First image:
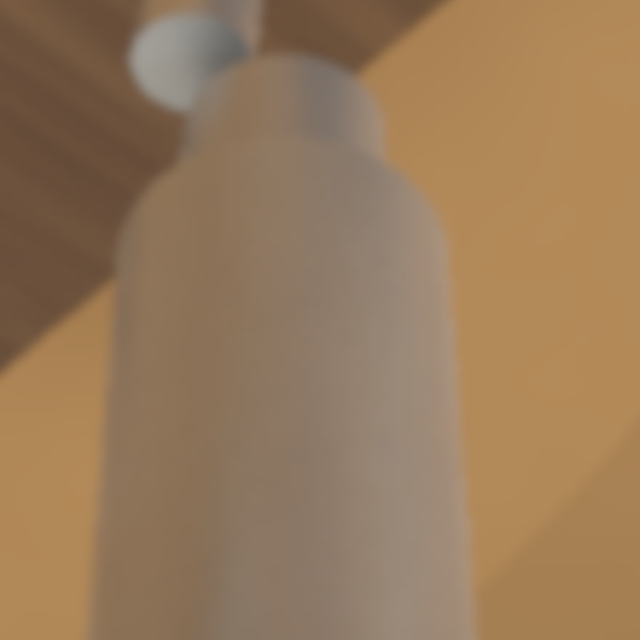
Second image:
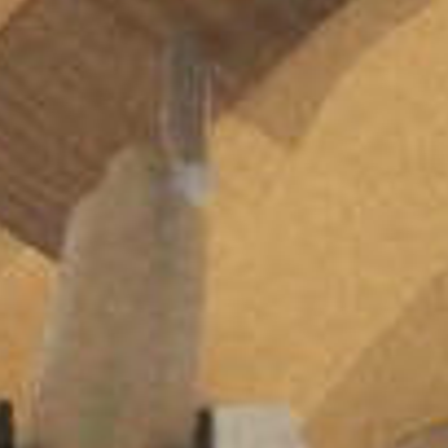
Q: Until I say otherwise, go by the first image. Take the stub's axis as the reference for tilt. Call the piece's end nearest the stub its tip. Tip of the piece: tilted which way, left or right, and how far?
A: 3° to the left
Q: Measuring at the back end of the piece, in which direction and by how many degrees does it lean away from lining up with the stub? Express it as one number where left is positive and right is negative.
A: -3°
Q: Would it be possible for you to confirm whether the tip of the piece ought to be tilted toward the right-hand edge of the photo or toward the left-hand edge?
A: It ought to be tilted toward the right-hand edge.
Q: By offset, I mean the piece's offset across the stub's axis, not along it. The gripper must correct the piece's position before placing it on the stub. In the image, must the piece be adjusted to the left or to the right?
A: To the left
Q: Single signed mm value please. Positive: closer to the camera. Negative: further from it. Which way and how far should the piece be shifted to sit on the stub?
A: 2.1
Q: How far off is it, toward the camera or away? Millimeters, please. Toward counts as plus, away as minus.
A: -2.1 mm
